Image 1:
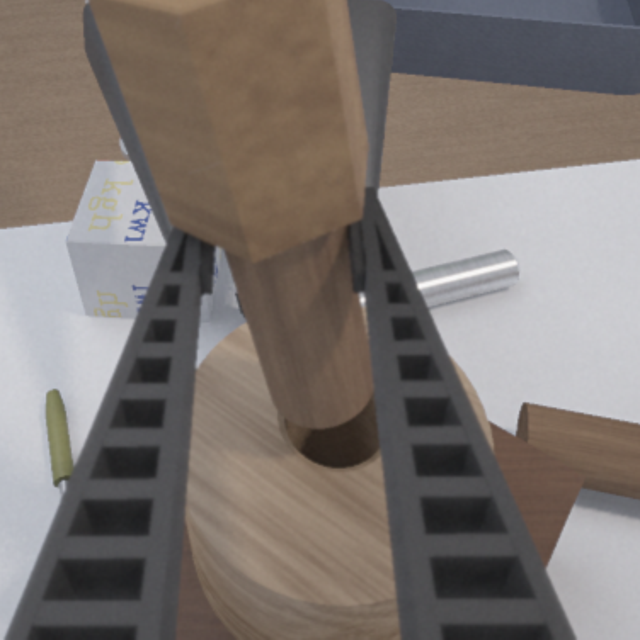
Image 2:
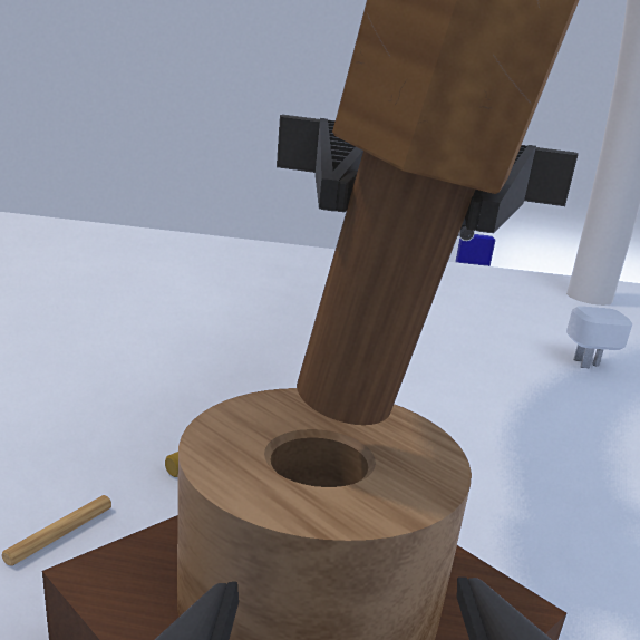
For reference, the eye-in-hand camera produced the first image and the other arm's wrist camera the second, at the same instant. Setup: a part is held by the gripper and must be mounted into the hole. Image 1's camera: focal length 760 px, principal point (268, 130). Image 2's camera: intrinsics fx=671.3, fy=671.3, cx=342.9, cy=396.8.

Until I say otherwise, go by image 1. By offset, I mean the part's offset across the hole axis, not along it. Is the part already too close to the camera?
Yes
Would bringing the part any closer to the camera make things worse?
Yes
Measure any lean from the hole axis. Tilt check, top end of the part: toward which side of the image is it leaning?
Left
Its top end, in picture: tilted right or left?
left
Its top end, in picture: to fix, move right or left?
right
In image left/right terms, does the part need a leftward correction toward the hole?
No
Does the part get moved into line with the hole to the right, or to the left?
right
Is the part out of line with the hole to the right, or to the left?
left
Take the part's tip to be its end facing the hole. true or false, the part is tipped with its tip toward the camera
true
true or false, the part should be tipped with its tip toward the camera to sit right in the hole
false
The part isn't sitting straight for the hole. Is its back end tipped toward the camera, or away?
Away
